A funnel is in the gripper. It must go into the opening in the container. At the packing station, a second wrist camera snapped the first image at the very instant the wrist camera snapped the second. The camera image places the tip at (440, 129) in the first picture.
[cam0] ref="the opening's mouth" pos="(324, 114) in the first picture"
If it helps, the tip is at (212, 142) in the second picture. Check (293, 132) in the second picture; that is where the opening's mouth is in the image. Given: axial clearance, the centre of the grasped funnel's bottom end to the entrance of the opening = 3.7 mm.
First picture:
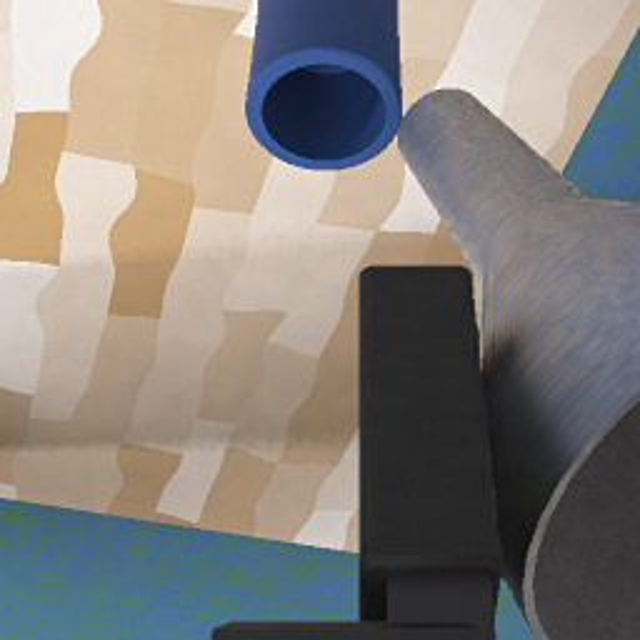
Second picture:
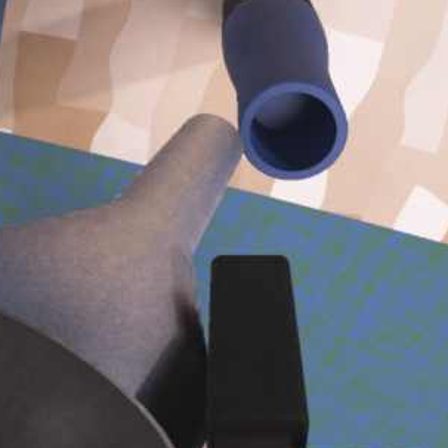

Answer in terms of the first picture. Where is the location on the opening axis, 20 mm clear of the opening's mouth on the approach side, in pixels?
(319, 222)

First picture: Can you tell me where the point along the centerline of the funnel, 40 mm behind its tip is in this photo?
(606, 325)

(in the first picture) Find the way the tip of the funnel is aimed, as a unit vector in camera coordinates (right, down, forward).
[-0.34, -0.46, 0.82]

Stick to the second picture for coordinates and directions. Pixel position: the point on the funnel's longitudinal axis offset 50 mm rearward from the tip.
(74, 344)

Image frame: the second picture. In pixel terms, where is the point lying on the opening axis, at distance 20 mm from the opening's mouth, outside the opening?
(304, 182)

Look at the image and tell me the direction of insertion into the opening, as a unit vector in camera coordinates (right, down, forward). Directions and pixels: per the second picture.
[0.00, -0.55, 0.83]

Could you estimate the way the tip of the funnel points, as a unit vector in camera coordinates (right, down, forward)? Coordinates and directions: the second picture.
[0.34, -0.63, 0.70]

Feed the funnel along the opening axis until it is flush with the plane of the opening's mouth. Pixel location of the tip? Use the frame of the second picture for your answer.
(212, 134)

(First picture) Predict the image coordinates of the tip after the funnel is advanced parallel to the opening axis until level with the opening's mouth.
(439, 111)

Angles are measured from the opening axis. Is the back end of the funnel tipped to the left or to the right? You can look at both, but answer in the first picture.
right

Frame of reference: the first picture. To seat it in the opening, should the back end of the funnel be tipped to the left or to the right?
left

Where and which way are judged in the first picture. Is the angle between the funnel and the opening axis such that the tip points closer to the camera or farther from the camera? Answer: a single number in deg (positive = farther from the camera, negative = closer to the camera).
8

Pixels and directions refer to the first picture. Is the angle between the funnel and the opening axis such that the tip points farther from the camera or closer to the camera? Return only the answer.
Farther

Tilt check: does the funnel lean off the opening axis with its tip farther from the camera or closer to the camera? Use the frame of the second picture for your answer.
Closer
